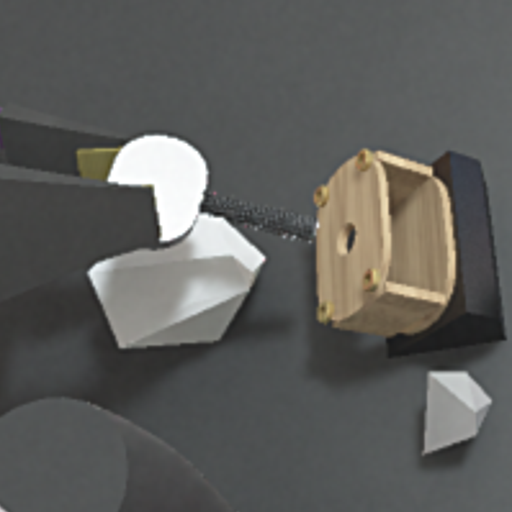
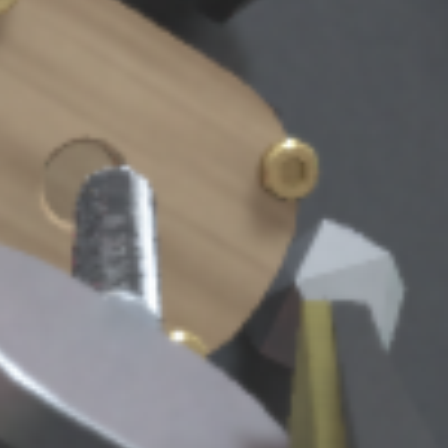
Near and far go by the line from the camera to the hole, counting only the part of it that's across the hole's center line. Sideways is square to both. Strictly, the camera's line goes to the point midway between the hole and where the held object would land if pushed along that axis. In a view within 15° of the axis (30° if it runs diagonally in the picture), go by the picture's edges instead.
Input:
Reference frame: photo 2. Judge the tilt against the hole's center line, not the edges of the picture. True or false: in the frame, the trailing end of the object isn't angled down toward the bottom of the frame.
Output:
False
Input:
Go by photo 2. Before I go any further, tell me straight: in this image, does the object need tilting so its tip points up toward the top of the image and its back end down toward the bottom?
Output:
No
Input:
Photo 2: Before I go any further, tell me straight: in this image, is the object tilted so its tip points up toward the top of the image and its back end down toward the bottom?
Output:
Yes
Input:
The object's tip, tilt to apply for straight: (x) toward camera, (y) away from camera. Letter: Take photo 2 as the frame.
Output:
x
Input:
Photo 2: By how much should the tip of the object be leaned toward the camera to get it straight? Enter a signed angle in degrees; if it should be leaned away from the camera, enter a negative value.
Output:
12°
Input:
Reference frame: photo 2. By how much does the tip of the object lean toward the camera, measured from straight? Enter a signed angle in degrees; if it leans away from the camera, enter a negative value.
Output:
-12°
